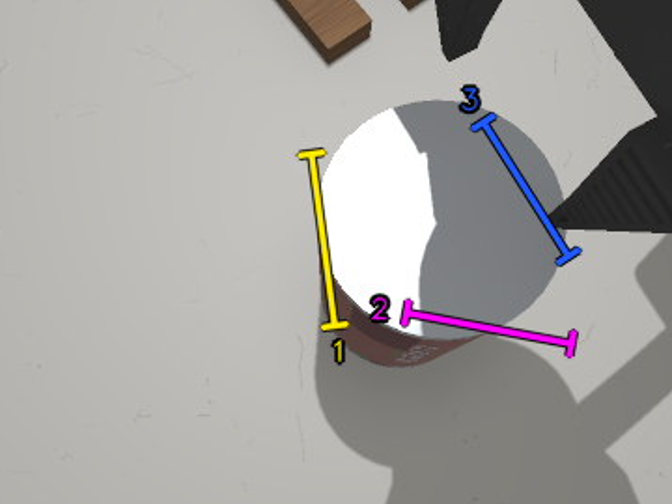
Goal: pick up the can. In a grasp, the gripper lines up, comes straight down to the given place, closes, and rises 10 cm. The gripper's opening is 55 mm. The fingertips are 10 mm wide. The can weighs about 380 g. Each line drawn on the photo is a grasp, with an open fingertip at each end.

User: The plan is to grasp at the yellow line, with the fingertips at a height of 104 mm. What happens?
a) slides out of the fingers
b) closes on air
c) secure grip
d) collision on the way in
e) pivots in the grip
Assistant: a
